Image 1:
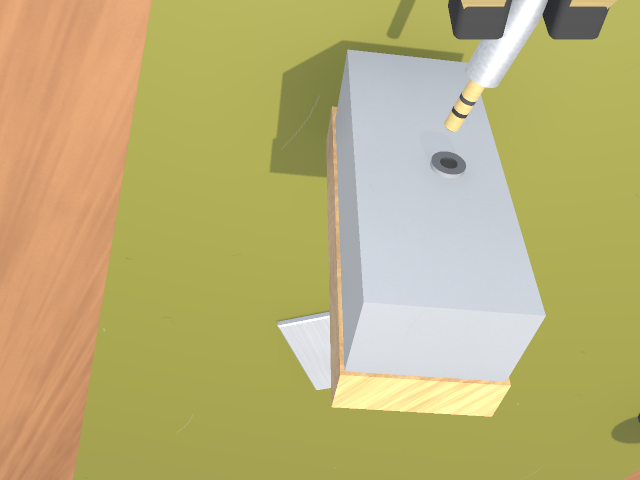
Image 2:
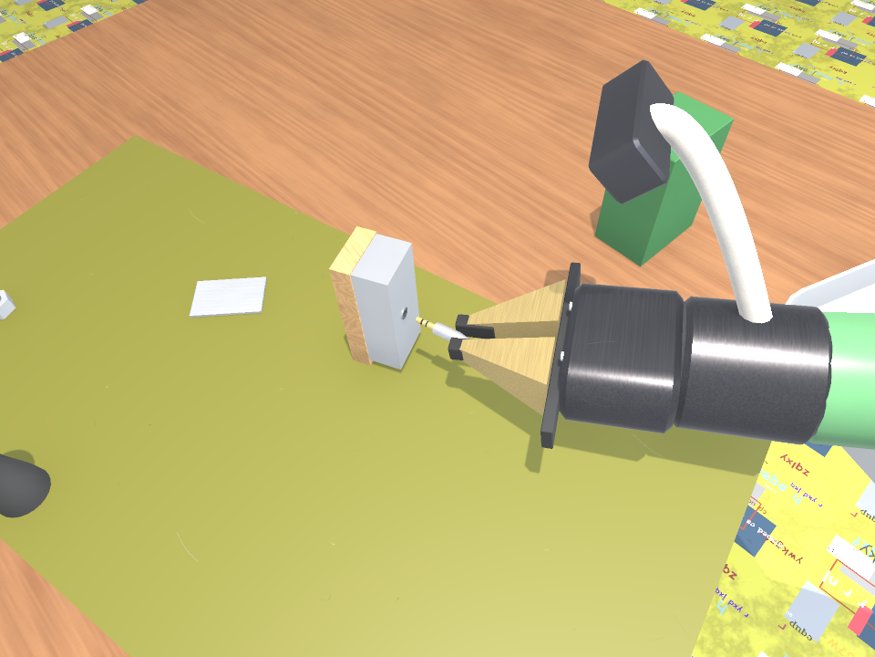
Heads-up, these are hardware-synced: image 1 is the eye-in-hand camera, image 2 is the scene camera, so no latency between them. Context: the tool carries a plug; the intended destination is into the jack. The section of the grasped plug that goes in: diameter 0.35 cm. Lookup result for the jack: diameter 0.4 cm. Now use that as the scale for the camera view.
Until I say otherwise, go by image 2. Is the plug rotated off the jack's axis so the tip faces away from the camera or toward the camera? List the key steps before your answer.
If it were straight, the plug would be seen about 73° from end-on
It's seen about 65° from end-on
Its back end leans 73 - 65 = 8° toward the camera, so its tip points away from the camera
So: away
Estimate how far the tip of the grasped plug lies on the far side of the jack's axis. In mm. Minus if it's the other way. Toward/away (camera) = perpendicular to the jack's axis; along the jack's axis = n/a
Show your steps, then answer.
Image 2: tip at (416, 319), jack at (404, 313)
Image 1: tip at (450, 127), jack at (448, 162)
Let g be the gap along the axis, d the offset away from image 2's camera, and s the offset downward in image 2
s ≈ 1.3 mm
In image 2 it looks 7.4 mm out along the axis: 0.95 g + 0.3 d = 7.4
In image 1 it looks -2.1 mm across the axis (right is positive): -0.81 d + 0.59 s = -2.1
Solving: g = 6.7 mm, d = 3.5 mm
So: 3.5
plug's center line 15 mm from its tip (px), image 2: (437, 328)
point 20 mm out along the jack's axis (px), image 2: (435, 322)
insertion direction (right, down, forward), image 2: [-0.93, -0.28, 0.25]
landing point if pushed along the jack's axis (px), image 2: (406, 316)
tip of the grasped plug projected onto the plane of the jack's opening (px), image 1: (442, 151)
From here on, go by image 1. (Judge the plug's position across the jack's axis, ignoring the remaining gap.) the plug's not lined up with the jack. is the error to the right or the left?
to the left
